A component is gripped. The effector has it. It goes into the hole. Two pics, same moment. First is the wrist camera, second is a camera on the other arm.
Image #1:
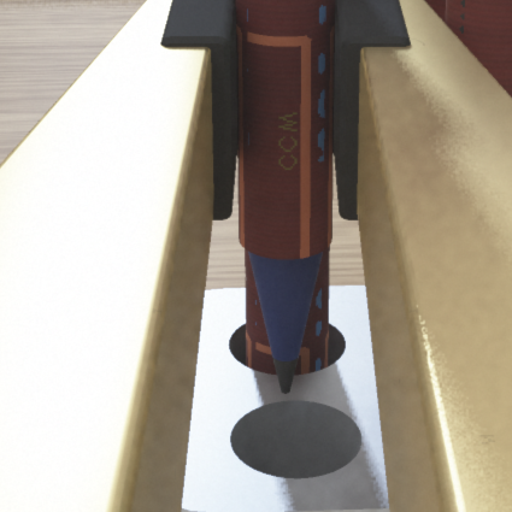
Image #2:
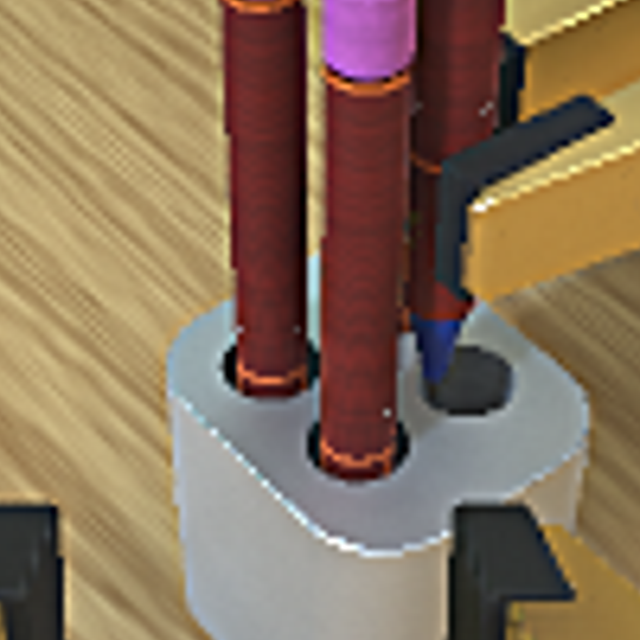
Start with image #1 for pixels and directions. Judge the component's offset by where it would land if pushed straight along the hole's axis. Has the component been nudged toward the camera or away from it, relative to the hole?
Away from it
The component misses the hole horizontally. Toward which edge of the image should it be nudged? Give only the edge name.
right
